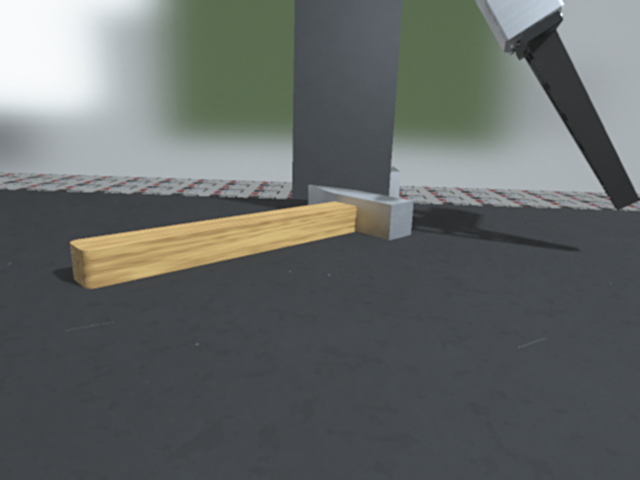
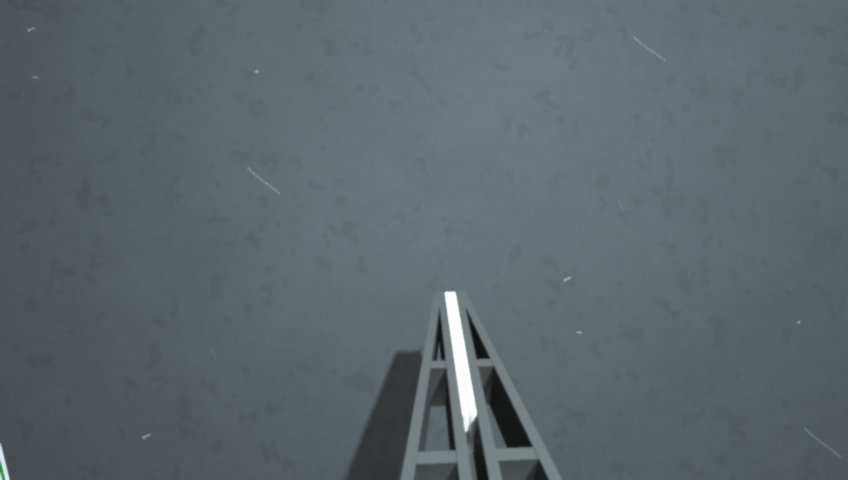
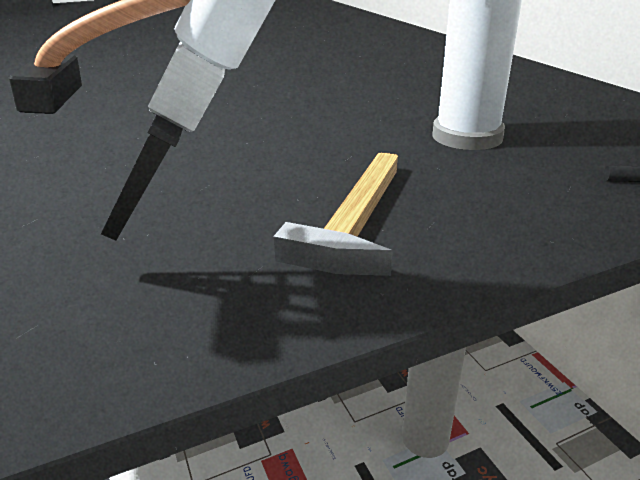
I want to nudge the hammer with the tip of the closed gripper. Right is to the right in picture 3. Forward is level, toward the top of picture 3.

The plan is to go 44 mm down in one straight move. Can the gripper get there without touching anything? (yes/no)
no
